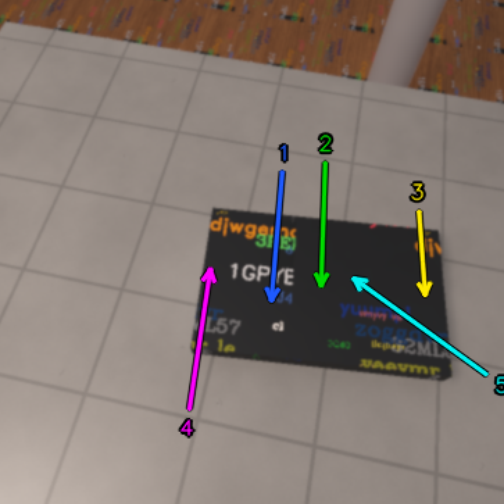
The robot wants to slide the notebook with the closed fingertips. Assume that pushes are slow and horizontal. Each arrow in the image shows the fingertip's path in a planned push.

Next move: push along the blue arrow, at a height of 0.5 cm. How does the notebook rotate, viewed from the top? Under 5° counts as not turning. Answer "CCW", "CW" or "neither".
CCW
